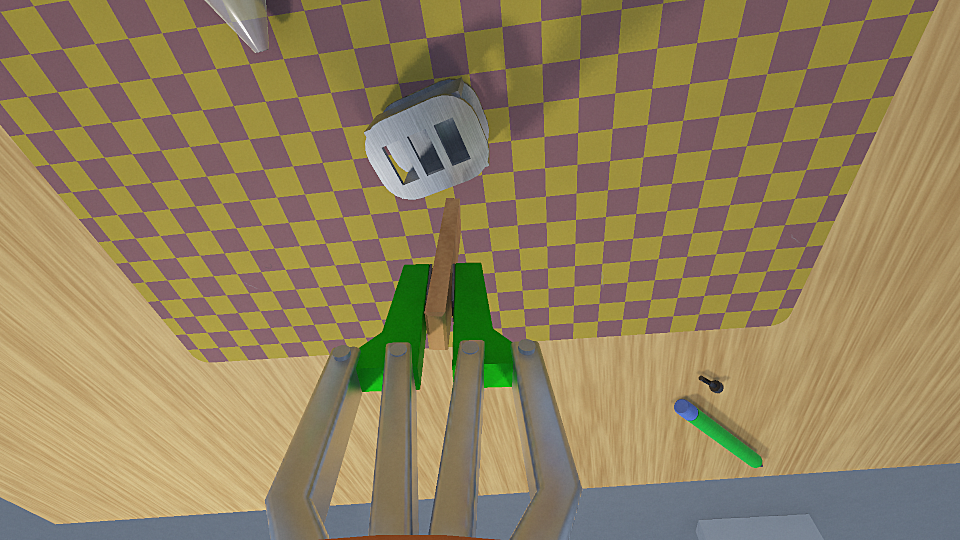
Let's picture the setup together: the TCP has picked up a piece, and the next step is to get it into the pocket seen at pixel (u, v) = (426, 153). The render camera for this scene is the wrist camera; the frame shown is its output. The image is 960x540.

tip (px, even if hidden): (453, 213)
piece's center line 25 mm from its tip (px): (449, 243)
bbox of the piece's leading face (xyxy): [448, 199, 459, 227]
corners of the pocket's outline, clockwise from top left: (406, 136), (425, 128), (444, 169), (427, 175)
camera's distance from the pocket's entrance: 18.7 cm
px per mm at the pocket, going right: 2.3
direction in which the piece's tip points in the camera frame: [0.03, -0.60, 0.80]
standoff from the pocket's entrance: 10.1 mm
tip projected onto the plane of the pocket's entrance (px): (455, 203)
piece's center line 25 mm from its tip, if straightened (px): (449, 243)
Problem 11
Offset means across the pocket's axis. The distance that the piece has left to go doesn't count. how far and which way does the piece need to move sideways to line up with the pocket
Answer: 18.4 mm left
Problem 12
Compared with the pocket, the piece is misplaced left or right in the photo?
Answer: Right
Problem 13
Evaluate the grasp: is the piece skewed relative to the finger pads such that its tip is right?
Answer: yes
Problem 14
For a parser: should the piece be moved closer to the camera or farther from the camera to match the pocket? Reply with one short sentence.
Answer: It should be moved closer to the camera.
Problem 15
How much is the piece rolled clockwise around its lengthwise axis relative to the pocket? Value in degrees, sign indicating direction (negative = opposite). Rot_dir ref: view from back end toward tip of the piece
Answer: 22
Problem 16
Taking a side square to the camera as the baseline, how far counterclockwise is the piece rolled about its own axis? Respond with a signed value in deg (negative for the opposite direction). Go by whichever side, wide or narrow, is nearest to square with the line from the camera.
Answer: 10
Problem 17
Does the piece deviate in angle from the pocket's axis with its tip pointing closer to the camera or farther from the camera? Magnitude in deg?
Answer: 0°
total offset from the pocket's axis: 28.0 mm
